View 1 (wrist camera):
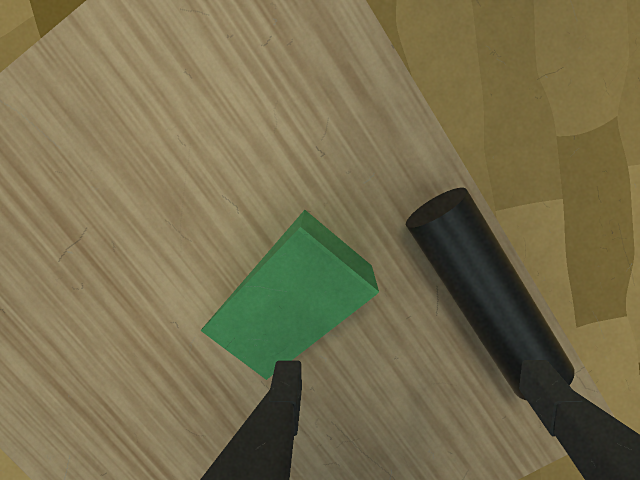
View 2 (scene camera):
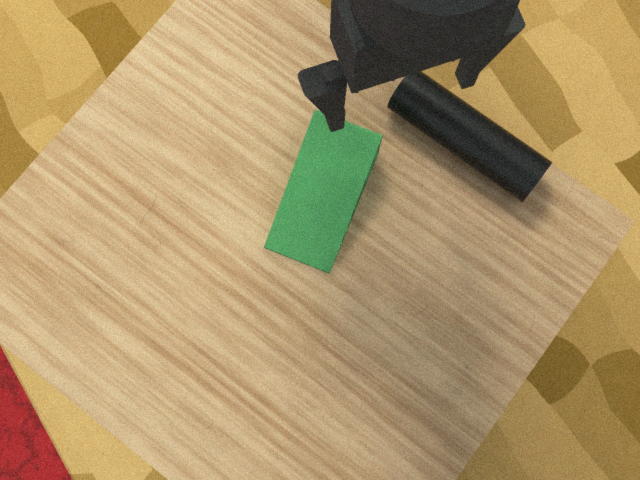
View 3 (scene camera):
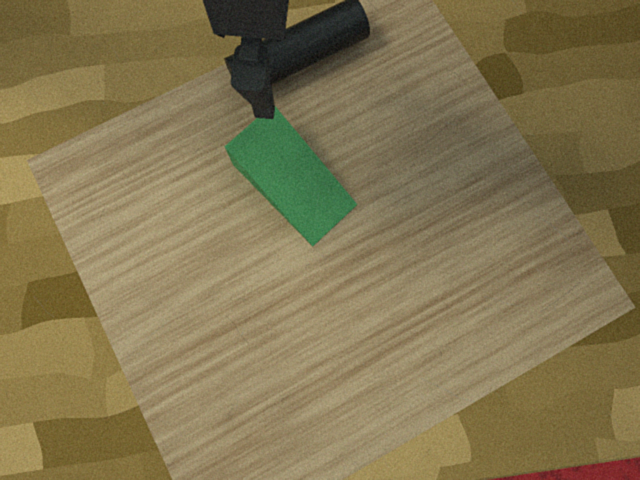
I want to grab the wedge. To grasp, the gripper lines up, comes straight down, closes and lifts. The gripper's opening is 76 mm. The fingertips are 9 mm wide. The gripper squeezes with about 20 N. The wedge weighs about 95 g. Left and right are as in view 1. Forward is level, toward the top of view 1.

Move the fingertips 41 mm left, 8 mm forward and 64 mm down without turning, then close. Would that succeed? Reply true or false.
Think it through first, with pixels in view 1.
Open fingertips: (223, 286) and (381, 285)
Their height above the table: 43 mm
Way in: clear.
Between the pads: nothing. They close 3 mm short of it.
Answer: false

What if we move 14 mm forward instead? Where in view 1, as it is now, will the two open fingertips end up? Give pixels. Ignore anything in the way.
(301, 339) and (524, 338)

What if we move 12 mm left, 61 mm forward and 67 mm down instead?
(283, 176) and (450, 174)
